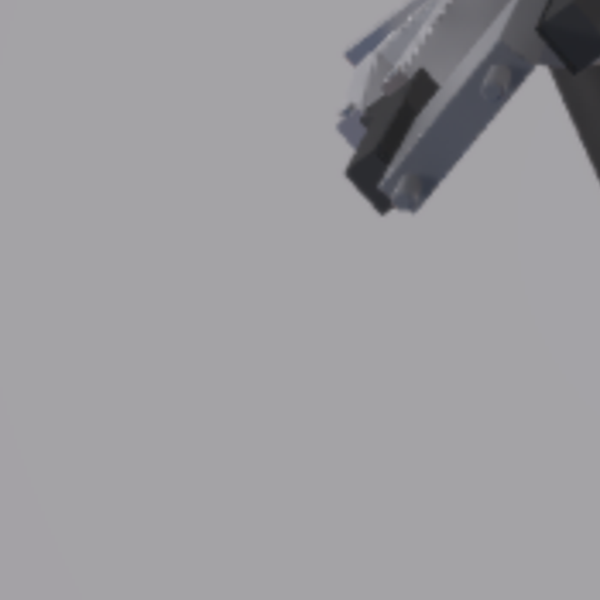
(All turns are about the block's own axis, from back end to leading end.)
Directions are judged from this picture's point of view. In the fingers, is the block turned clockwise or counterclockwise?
Counterclockwise

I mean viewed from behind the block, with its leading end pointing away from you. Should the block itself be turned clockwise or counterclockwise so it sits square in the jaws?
Counterclockwise
